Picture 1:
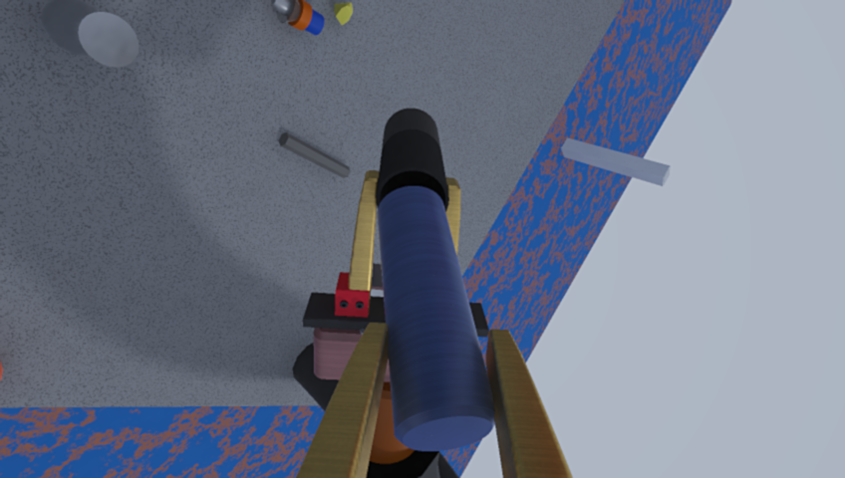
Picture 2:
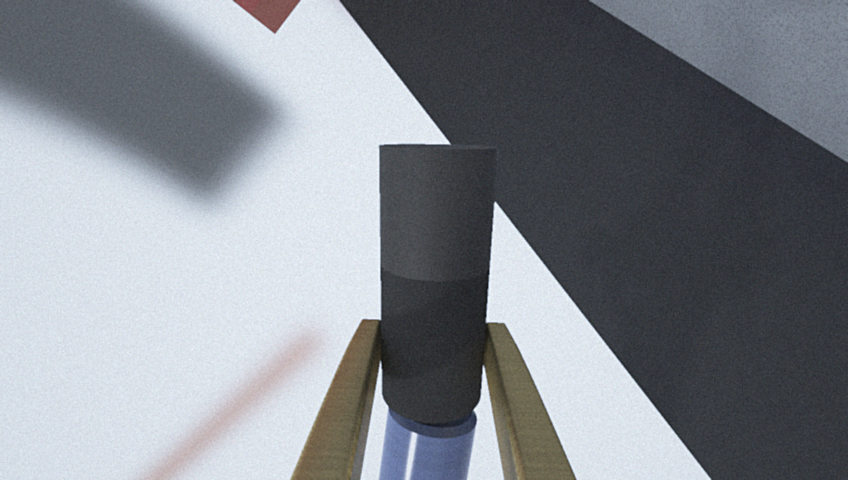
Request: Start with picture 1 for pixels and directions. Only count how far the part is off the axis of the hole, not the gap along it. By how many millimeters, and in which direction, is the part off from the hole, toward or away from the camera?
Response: 1.8 mm away from the camera
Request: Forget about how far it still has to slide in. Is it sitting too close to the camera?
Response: No
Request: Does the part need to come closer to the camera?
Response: Yes.
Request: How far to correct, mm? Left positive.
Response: -1.1 mm
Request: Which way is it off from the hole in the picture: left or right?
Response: Left
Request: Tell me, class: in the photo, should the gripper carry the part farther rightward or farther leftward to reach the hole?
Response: It should carry it farther rightward.
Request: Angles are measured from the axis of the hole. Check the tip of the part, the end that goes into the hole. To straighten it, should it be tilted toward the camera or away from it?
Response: Away from it
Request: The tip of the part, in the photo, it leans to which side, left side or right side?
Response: left
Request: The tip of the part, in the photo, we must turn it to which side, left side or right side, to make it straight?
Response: right
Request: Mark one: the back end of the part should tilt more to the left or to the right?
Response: left
